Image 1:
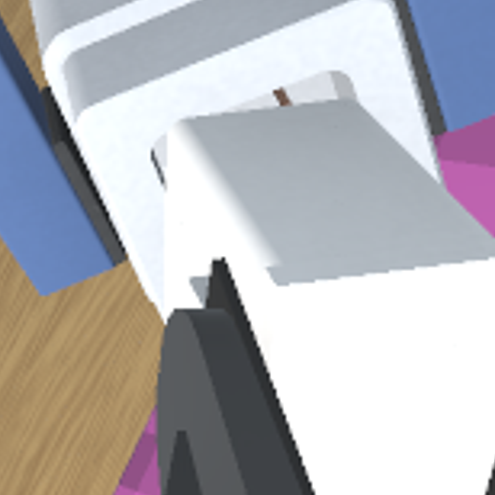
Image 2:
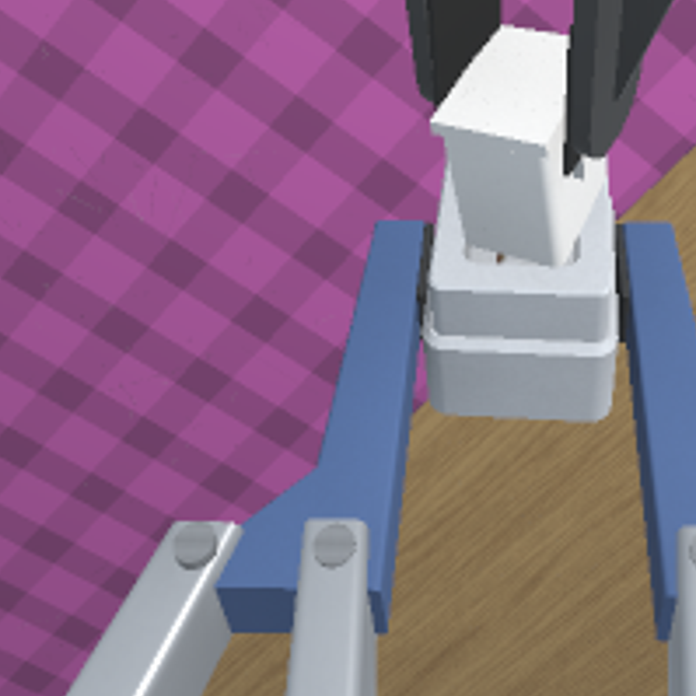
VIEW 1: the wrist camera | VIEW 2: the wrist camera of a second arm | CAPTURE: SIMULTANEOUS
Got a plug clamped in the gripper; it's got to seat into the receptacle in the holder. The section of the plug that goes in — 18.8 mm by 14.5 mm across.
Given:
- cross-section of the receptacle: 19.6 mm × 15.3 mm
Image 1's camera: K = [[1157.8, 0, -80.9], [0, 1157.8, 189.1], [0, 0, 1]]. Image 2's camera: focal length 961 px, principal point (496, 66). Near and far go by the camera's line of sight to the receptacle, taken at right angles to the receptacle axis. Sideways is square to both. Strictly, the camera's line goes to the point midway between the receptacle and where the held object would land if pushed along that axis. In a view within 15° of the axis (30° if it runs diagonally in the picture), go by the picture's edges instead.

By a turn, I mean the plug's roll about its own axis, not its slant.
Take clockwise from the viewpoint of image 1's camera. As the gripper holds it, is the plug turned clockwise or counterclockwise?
counterclockwise
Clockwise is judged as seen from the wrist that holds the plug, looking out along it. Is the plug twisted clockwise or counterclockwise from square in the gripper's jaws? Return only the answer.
counterclockwise
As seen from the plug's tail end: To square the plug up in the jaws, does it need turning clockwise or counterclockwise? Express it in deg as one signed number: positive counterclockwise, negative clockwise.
-4
